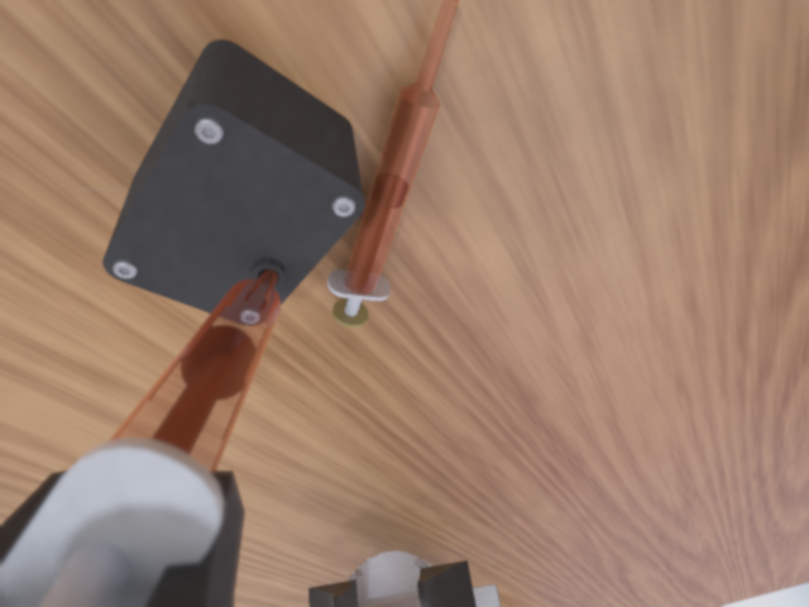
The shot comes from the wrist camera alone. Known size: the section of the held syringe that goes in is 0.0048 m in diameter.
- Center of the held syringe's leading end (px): (269, 277)
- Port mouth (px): (267, 277)
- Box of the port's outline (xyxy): [256, 269, 279, 284]
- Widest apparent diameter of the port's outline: 23 px
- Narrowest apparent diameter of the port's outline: 16 px
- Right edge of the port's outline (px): (279, 277)
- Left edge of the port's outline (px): (256, 276)
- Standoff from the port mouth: 1.1 mm
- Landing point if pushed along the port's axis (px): (269, 274)
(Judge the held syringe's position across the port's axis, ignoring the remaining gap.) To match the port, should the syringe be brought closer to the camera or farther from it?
Farther
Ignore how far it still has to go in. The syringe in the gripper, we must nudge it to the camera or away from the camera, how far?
Away from the camera, 1.1 mm.
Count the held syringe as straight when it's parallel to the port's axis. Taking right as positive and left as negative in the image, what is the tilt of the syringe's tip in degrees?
7°
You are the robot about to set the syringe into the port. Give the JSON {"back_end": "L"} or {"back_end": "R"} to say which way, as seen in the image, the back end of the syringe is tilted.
{"back_end": "L"}
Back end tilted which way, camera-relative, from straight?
Toward the camera.
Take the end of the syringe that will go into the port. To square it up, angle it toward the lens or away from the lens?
Toward the lens
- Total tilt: 30°
